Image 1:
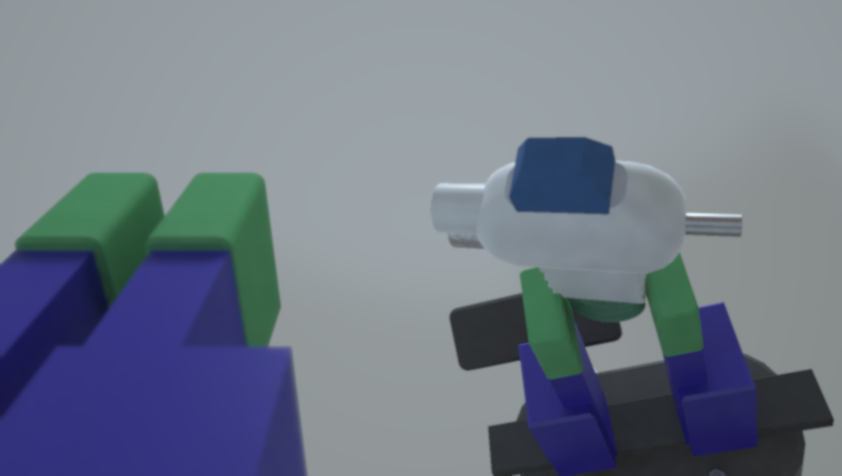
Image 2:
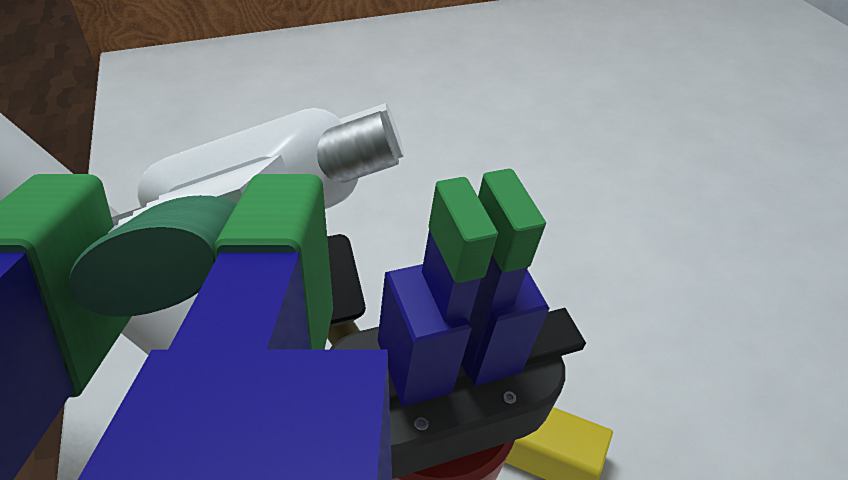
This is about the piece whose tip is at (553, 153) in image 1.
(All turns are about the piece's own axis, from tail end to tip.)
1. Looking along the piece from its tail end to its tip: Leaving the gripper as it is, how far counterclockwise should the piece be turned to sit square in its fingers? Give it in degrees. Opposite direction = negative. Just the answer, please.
-19
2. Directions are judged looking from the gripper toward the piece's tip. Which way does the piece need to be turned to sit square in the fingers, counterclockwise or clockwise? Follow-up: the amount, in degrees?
Clockwise, 19°
